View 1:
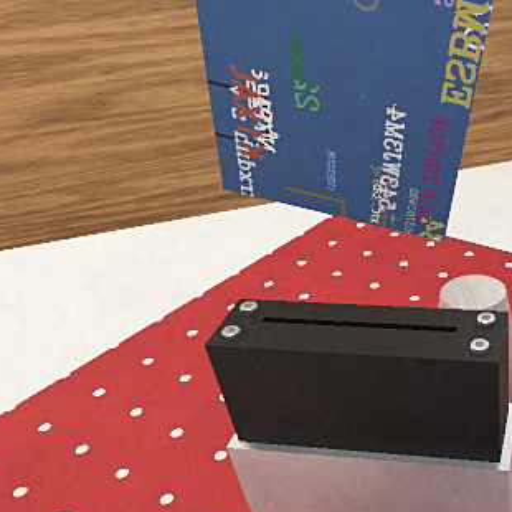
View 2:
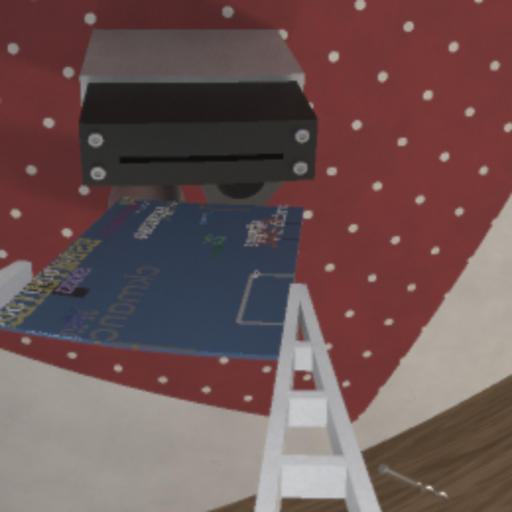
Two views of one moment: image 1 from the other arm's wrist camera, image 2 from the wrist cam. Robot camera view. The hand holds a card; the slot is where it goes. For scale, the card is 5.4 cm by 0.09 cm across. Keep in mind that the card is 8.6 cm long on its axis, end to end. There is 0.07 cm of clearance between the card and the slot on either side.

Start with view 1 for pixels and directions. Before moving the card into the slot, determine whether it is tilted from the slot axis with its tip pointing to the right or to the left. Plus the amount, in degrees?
9° left
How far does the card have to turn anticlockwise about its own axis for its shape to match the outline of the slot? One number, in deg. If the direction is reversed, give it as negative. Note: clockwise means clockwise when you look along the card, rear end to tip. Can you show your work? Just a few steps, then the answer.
Across its tip, its midline runs from (229, 190) to (438, 239)
Matched to the slot, that would run from (230, 188) to (438, 241)
So it's rolled about 2° anticlockwise
=> -2
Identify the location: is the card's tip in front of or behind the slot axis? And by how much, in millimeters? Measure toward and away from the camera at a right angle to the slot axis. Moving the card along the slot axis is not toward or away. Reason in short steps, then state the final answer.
View 1: tip at (335, 215), slot at (357, 324)
View 2: tip at (210, 204), slot at (201, 158)
Let g be the gap along the axis, d the offset away from view 1's camera, and s the offset to the right in view 1
s ≈ -0.8 mm
In view 1 it looks 26.7 mm out along the axis: 0.84 g + 0.55 d = 26.7
In view 2 it looks 13.6 mm out along the axis: 0.47 g + 0.86 d + 0.21 s = 13.6
Solving: g = 33.2 mm, d = -2.1 mm
=> 2.1 mm in front
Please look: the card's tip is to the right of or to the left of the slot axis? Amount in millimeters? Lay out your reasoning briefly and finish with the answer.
Tip at (335, 215), slot at (357, 324)
Gap along the axis ≈ 33.4 mm
Pushed straight in, it lands at (355, 329)
Its miss has a component of 3.0 px to the left
Scale that way ≈ 3.67 px/mm
Offset = 3.0 / 3.67 = 0.8 mm
=> 0.8 mm left
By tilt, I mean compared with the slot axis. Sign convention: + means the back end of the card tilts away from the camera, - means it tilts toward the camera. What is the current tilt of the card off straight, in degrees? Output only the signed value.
-19
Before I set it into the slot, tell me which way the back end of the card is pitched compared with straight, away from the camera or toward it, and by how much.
Toward the camera by 19°
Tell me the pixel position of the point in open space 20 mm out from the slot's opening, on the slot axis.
(346, 259)
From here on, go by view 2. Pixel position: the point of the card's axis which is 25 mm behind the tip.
(193, 233)
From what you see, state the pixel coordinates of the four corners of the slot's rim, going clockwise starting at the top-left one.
(119, 156), (283, 153), (283, 159), (119, 163)
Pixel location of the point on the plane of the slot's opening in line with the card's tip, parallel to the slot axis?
(201, 152)
